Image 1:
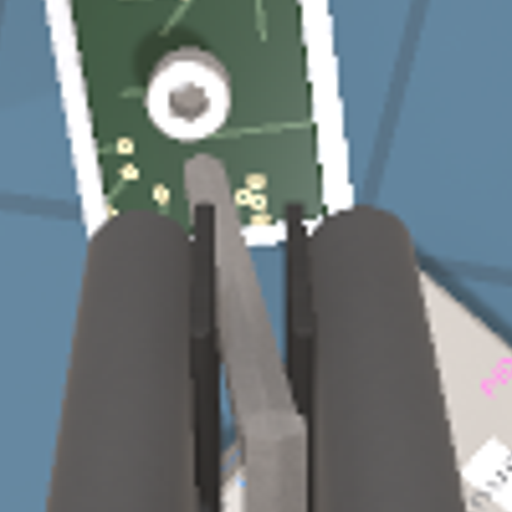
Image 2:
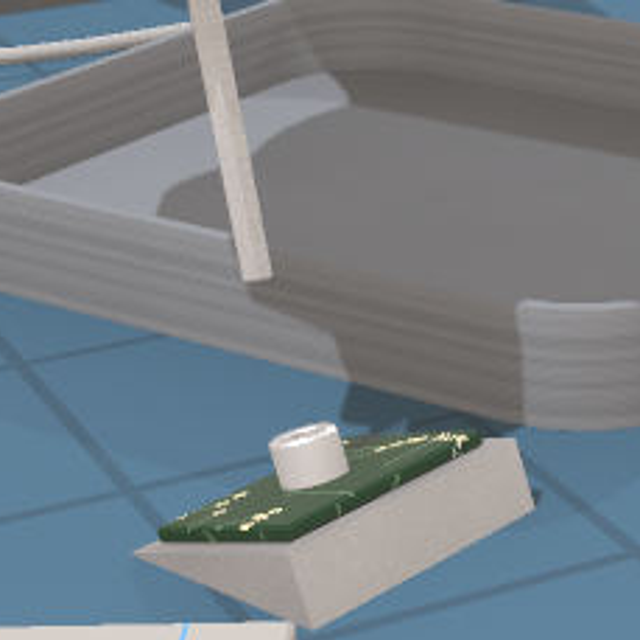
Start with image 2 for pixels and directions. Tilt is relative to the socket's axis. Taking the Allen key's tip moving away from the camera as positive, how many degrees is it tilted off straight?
3.2°

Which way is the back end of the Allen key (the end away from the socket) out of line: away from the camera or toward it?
Toward it

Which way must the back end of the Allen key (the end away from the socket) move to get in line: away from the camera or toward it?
Away from the camera

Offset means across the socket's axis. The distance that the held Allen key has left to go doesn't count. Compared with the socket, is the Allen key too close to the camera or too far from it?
Too close

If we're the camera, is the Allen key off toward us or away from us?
toward us

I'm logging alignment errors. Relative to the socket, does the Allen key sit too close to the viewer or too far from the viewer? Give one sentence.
It sits too close to the viewer.

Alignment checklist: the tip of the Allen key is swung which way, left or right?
left

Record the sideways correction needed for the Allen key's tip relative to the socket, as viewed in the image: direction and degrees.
Right, 5.9°

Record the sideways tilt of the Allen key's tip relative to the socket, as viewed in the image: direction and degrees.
Left, 5.9°
